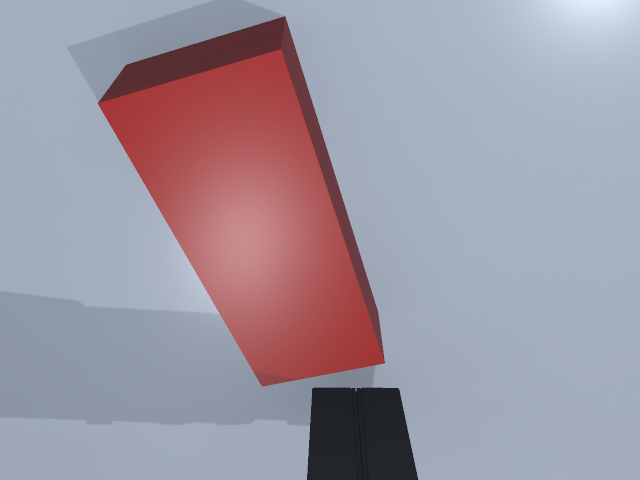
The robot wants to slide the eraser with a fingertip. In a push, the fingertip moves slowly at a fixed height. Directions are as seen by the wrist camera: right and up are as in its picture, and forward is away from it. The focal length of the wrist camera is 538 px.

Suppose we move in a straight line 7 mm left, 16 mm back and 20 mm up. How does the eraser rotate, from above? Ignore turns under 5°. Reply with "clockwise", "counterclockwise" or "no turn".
no turn
